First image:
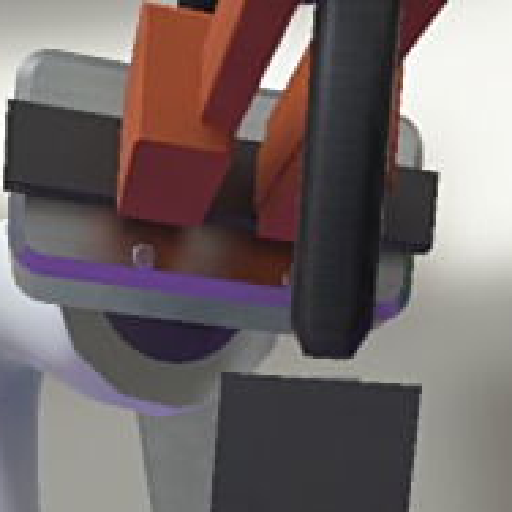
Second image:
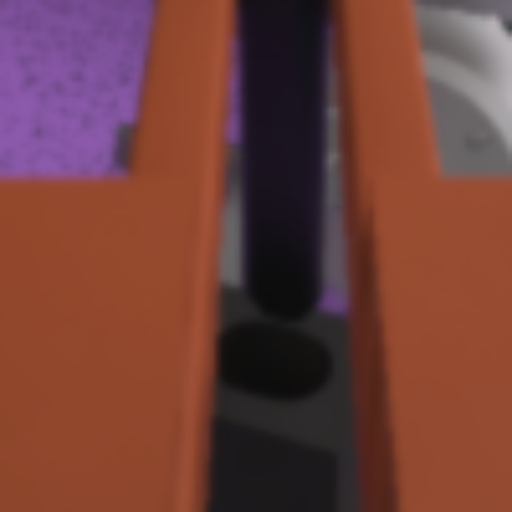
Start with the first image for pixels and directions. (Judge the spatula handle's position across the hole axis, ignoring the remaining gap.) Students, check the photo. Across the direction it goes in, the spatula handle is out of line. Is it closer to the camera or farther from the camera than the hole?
Closer
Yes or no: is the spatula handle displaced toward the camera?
Yes
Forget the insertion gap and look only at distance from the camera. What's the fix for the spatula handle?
Move it away from the camera.
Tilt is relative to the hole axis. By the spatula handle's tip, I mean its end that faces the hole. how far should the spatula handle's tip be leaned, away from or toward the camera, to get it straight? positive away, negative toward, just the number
+3°
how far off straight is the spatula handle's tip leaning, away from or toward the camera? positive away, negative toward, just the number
-3°
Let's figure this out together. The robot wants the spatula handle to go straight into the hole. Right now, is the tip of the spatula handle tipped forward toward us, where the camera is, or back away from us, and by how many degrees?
Forward toward us, 3 degrees.
